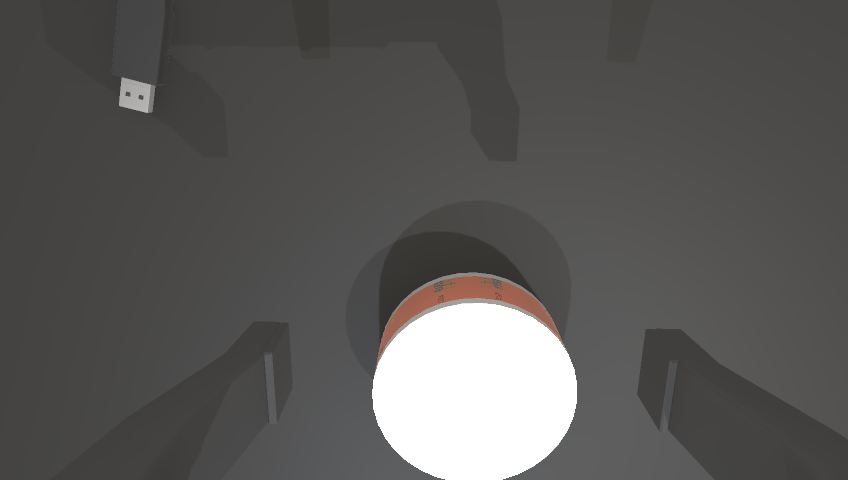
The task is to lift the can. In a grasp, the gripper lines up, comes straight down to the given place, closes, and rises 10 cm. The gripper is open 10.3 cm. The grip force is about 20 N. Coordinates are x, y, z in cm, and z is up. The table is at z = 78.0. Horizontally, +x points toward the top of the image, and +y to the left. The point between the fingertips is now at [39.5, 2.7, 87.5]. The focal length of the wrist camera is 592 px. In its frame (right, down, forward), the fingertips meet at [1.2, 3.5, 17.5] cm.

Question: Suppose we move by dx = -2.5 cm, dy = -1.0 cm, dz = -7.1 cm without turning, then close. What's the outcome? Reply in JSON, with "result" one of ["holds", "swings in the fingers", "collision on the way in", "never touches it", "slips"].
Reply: {"result": "holds"}
